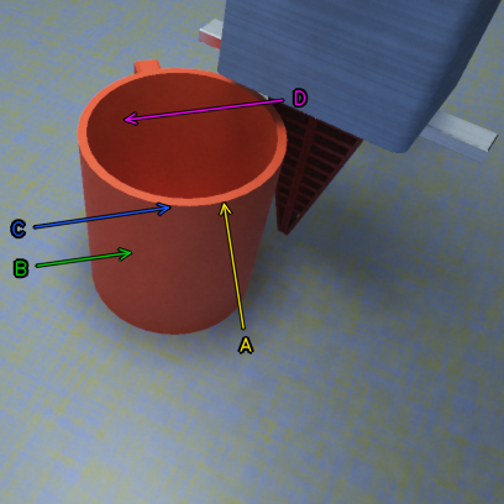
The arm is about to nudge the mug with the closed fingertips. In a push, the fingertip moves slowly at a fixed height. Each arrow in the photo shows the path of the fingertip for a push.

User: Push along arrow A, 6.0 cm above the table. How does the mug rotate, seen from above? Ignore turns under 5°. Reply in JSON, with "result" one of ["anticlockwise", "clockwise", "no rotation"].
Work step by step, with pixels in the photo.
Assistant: The push goes from (243, 328) to (224, 204).
In the photo, it goes mostly up.
The center of mass is at (171, 207). Projected to the push's height, it's at (174, 175).
The push's line passes right of the center of mass.
Pushing up, right of the center of mass, turns it counterclockwise.
Answer: {"result": "anticlockwise"}
